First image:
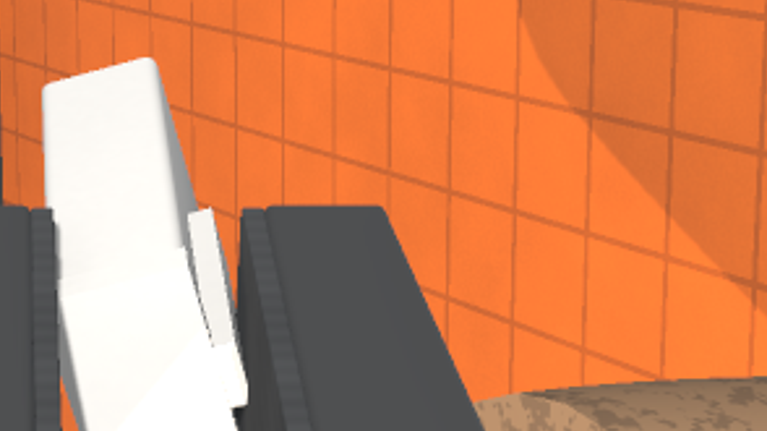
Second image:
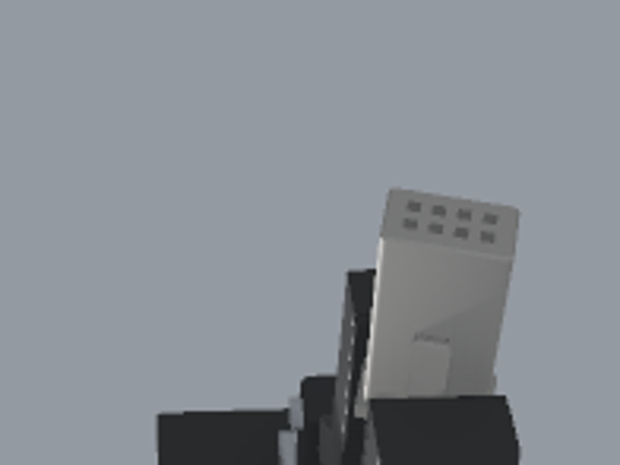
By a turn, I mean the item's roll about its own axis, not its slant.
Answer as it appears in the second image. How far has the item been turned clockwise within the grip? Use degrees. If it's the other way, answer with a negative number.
+16

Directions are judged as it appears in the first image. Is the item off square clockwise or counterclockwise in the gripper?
counterclockwise
